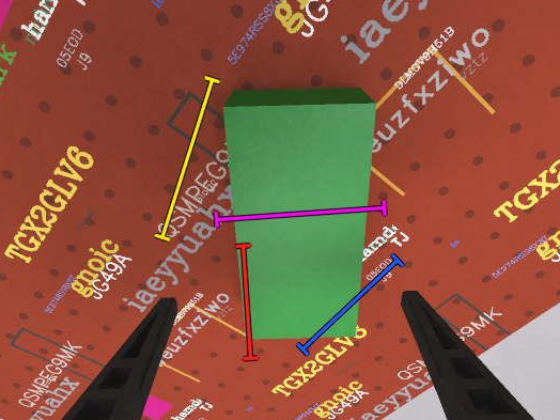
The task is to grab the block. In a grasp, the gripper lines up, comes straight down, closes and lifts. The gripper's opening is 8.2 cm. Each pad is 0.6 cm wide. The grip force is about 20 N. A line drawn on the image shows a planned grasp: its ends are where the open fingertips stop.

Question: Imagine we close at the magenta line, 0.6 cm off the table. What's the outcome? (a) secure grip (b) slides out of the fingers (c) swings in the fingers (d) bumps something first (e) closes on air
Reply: a
